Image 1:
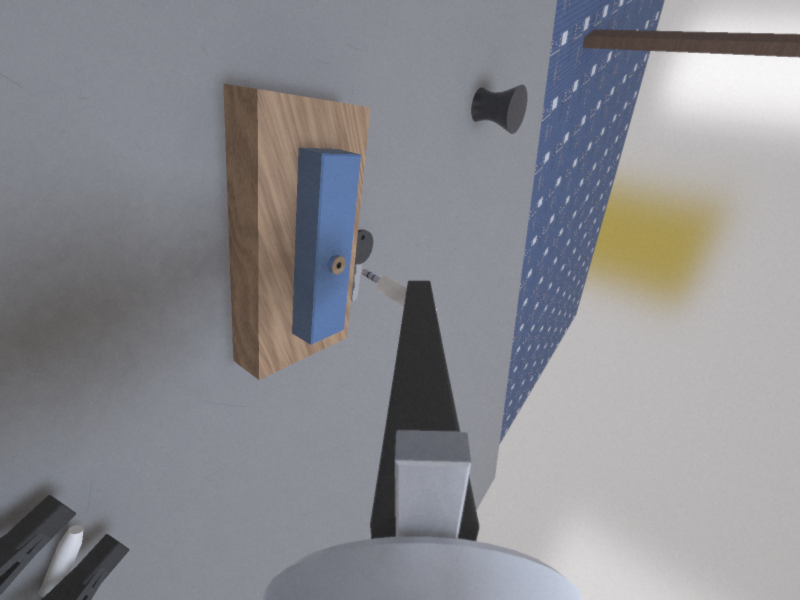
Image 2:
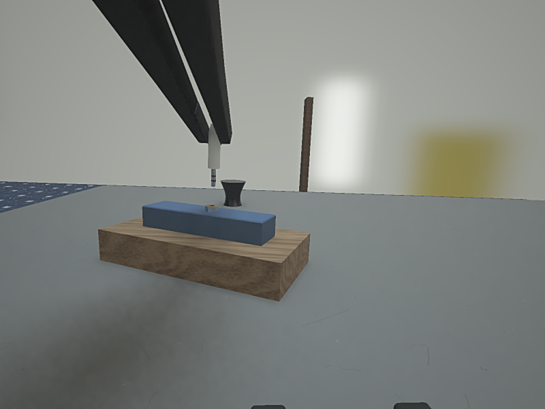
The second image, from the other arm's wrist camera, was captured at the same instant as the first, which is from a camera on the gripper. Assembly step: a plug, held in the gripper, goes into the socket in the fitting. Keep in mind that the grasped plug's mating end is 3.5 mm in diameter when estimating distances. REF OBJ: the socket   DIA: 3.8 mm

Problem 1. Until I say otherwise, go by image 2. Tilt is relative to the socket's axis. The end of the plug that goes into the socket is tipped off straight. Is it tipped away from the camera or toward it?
away

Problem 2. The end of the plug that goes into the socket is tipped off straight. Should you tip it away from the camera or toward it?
toward

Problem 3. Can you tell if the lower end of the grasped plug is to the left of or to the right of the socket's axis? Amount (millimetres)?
right, 1.0 mm

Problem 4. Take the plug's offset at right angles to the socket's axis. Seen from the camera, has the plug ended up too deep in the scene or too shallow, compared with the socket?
Too deep

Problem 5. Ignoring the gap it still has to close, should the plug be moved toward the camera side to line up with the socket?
Yes
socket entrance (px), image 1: (338, 265)
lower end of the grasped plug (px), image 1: (363, 271)
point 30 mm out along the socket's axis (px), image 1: (383, 285)
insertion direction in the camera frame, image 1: [-0.79, -0.35, 0.50]
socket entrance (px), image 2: (211, 205)
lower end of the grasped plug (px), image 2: (213, 186)
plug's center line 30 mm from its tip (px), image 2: (214, 145)
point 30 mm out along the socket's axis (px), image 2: (211, 165)
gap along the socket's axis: 14.0 mm
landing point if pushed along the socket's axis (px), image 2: (213, 204)
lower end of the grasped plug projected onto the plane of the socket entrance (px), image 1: (343, 262)

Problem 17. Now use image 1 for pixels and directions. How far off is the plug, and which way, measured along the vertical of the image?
2.3 mm toward the top

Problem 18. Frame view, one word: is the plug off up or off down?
up
